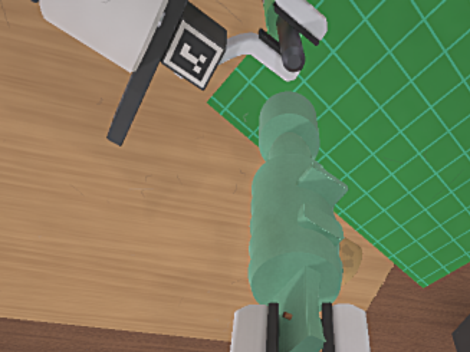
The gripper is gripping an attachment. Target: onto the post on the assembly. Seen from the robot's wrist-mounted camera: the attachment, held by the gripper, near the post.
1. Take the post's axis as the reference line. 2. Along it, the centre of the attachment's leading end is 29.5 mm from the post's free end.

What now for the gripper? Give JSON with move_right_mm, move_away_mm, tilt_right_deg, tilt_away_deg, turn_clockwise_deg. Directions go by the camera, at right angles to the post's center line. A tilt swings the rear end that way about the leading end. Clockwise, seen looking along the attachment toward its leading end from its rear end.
{"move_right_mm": 5.1, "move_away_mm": -4.3, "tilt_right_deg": 3, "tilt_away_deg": 1, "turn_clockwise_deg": 0}
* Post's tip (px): (294, 61)
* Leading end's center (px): (288, 121)
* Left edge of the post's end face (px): (287, 63)
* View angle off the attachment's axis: 26°
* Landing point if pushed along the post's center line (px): (281, 78)
